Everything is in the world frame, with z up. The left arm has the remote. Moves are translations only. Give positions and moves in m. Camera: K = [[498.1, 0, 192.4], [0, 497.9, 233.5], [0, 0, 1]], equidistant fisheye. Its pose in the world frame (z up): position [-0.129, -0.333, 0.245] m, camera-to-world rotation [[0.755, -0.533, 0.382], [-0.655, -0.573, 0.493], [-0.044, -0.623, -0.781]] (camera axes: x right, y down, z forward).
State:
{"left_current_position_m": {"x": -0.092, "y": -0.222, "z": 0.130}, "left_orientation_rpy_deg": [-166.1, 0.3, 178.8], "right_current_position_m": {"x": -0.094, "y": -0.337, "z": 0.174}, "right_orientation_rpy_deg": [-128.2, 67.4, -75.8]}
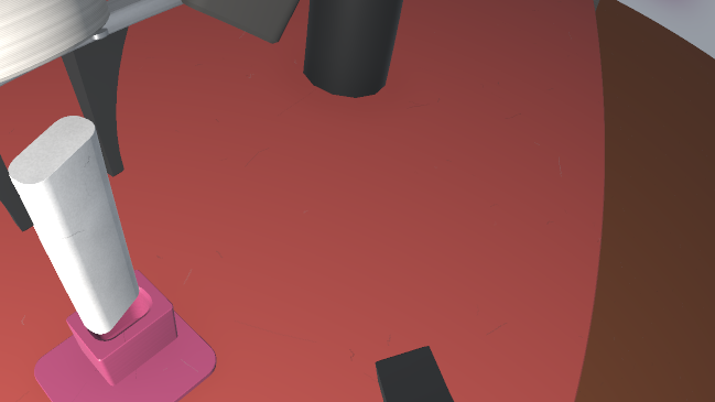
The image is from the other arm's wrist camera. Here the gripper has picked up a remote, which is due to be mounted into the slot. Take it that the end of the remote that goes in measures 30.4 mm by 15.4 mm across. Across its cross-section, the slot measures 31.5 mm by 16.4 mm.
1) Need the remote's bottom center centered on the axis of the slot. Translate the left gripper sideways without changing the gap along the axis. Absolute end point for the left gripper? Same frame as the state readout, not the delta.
{"x": -0.088, "y": -0.218, "z": 0.130}
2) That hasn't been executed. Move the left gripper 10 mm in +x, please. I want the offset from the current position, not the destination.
{"x": 0.010, "y": 0.000, "z": 0.000}
